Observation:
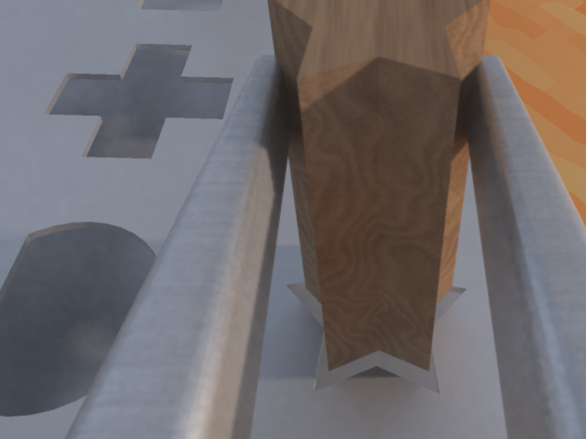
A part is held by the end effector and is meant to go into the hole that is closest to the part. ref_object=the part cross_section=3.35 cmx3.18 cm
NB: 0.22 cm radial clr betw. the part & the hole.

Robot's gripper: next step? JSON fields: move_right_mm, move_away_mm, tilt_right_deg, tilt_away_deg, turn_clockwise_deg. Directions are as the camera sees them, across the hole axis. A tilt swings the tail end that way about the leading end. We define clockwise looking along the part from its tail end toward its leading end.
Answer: {"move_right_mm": -0.4, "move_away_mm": 0.0, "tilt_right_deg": 2, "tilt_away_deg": 0, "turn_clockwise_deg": 0}

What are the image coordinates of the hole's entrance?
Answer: (376, 313)

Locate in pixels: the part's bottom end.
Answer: (378, 309)

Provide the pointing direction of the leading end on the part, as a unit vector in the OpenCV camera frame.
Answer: [0.00, 0.75, 0.66]

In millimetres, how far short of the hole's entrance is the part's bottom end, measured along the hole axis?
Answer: 2 mm

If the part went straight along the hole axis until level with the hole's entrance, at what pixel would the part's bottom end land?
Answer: (378, 313)

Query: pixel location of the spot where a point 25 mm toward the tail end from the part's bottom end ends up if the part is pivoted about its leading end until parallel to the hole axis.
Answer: (383, 241)
